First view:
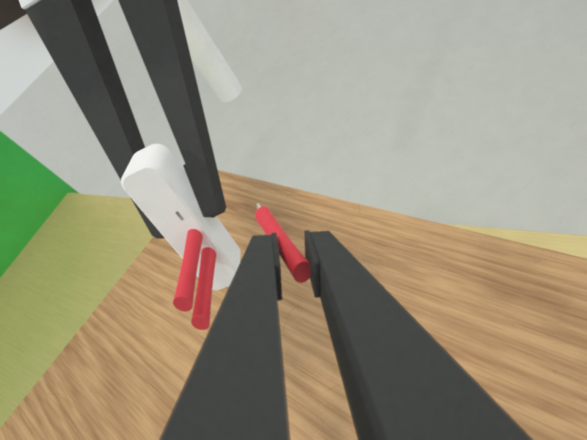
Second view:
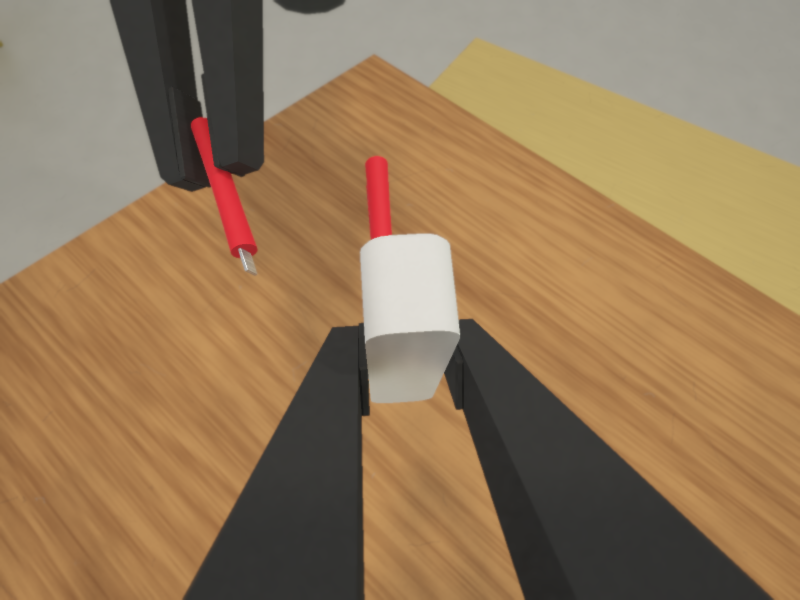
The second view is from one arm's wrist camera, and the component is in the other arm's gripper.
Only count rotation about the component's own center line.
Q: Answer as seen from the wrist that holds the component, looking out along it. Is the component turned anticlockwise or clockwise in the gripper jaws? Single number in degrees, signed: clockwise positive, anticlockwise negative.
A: -5
